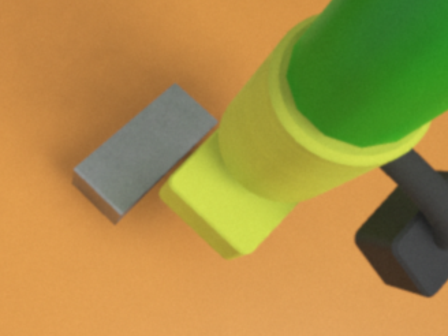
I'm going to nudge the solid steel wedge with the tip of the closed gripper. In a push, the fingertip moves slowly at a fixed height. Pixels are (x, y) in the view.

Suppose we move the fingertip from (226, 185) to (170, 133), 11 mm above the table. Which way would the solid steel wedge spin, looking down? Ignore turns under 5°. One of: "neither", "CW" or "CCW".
CCW
